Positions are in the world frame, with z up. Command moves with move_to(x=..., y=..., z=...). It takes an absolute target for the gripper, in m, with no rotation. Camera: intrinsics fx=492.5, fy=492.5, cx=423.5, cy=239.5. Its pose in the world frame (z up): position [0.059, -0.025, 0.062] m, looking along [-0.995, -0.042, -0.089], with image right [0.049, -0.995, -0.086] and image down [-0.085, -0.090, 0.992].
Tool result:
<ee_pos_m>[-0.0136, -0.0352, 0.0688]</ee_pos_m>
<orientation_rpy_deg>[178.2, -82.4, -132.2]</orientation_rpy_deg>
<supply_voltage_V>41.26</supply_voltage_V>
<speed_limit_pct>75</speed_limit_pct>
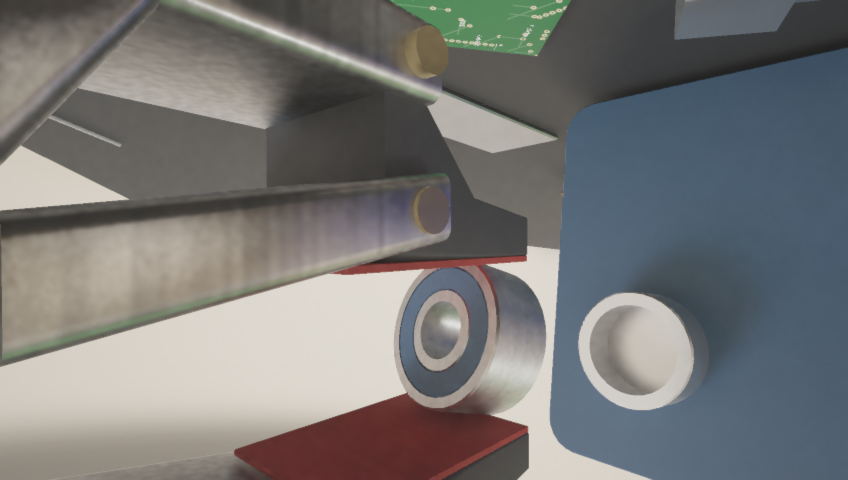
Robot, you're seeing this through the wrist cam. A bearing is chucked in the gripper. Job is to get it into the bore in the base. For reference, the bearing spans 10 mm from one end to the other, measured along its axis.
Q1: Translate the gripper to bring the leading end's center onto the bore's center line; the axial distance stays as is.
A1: move_to(x=-0.0185, y=-0.0310, z=0.0729)

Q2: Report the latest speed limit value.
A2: 75%
